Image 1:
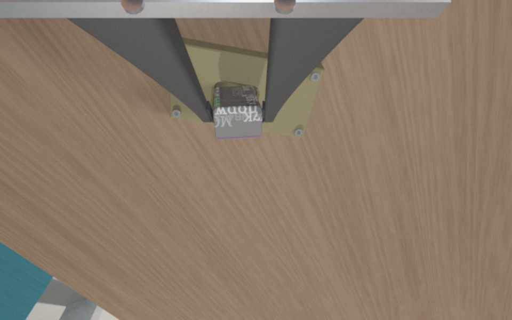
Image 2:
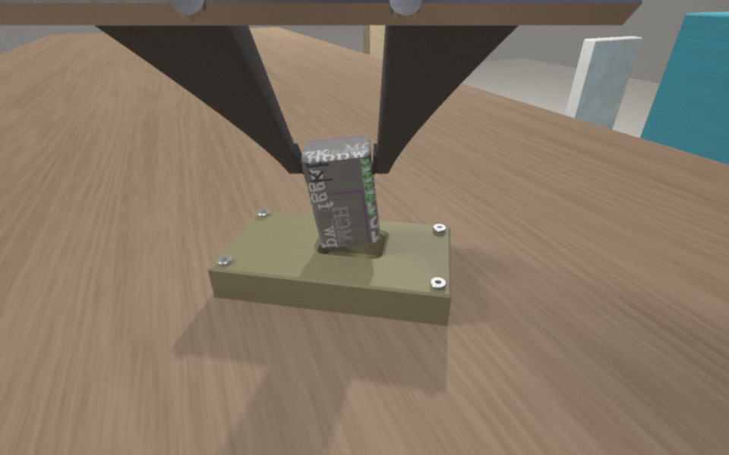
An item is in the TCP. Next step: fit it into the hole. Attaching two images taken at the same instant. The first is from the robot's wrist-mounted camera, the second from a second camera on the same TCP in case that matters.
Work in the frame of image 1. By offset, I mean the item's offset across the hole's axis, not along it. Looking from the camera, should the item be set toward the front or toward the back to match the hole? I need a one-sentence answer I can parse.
It should be set toward the back.

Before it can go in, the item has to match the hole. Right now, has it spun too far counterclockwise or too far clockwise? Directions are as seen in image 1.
counterclockwise

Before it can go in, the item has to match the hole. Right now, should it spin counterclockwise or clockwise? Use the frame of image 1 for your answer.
clockwise

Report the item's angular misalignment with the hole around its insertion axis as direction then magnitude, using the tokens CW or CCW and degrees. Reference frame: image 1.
CCW 9.9

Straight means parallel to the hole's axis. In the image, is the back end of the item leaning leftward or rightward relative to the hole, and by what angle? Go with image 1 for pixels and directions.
Rightward, 5.5°

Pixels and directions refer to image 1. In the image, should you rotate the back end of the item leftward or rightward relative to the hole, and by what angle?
Leftward, 5.5°

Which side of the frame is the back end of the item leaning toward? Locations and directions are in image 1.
Right

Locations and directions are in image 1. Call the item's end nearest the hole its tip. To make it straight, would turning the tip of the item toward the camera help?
Yes

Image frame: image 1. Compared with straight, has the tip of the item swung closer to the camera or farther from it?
farther
